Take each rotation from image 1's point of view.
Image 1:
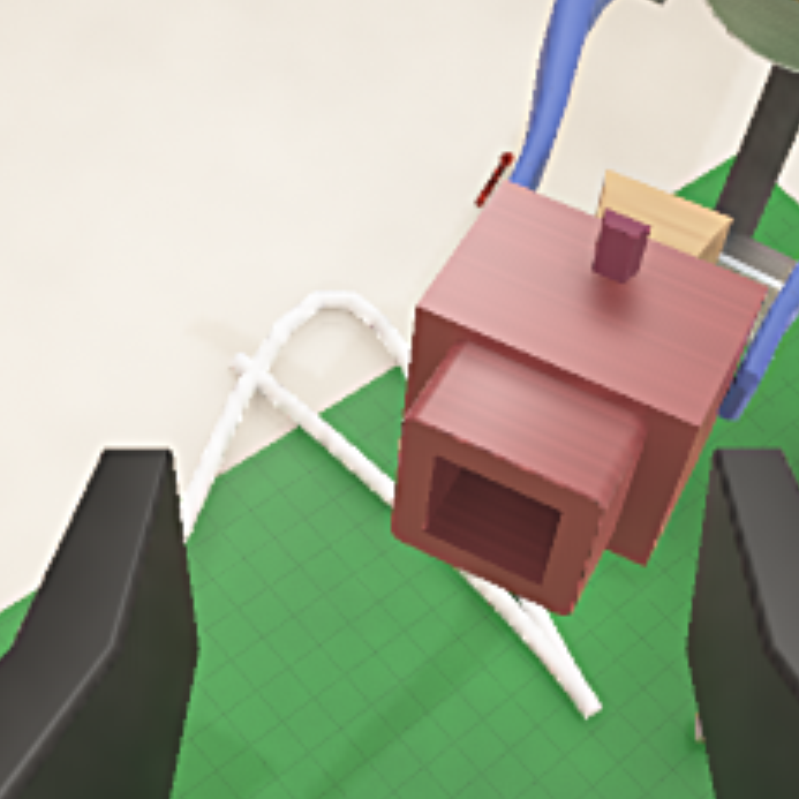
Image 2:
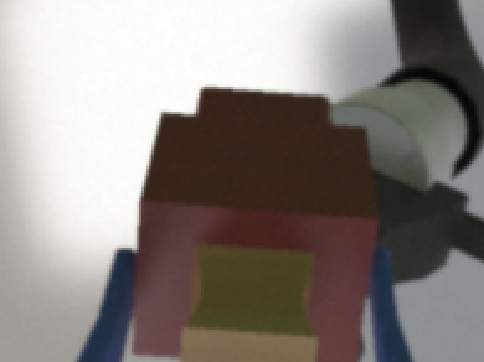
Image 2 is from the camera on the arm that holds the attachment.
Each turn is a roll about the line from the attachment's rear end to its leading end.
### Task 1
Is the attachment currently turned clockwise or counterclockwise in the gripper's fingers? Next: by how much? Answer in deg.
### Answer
Counterclockwise, 5°
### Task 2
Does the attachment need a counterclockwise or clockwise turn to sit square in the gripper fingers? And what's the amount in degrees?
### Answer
Clockwise, 5°
